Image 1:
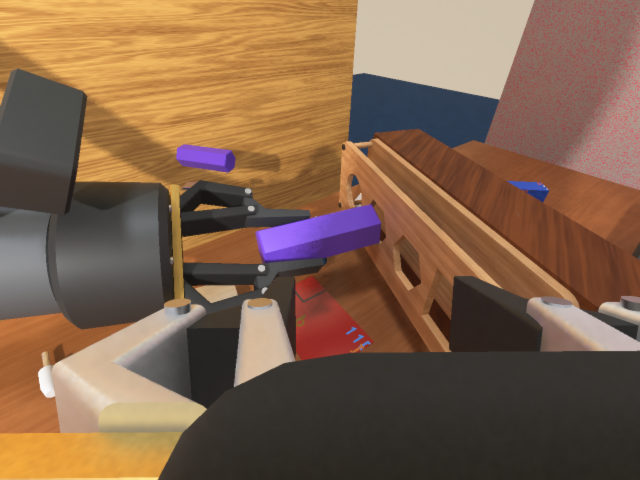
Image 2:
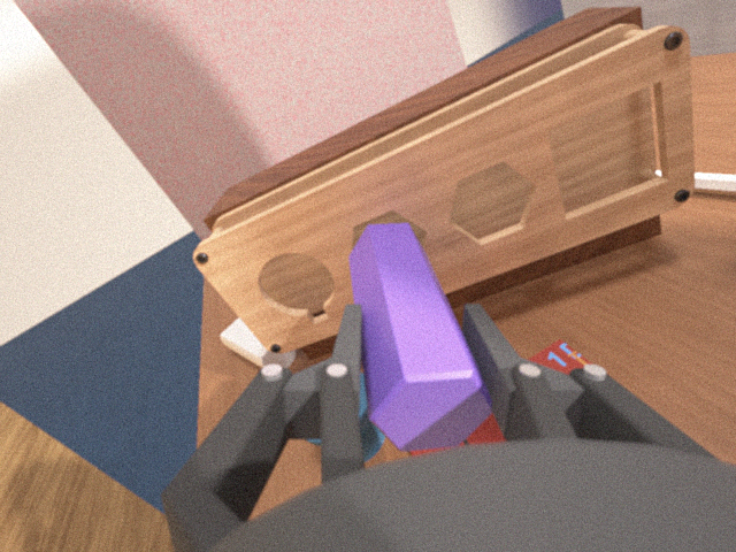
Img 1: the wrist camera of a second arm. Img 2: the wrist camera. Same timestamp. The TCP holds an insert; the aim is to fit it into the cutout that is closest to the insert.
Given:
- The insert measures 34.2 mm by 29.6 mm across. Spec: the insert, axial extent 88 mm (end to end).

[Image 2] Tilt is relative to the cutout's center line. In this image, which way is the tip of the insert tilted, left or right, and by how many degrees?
Left, 5.8 degrees
